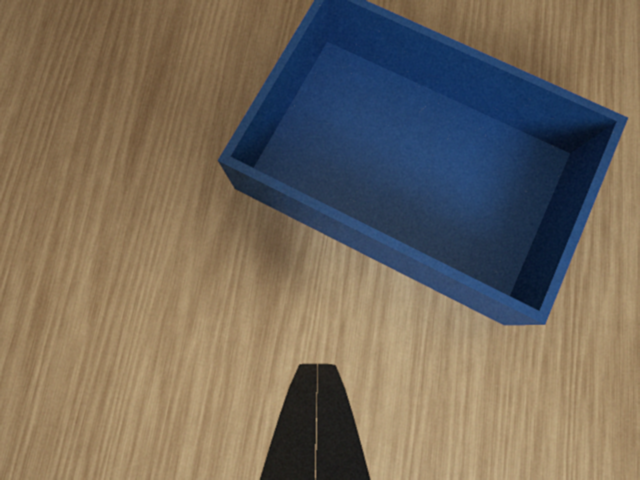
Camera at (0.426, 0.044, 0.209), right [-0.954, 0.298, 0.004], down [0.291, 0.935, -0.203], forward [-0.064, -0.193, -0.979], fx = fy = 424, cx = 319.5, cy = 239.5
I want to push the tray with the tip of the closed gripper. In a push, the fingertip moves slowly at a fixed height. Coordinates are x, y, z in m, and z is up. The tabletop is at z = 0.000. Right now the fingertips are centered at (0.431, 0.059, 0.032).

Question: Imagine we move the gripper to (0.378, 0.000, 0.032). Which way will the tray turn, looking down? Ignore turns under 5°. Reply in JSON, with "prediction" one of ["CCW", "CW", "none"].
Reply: {"prediction": "none"}
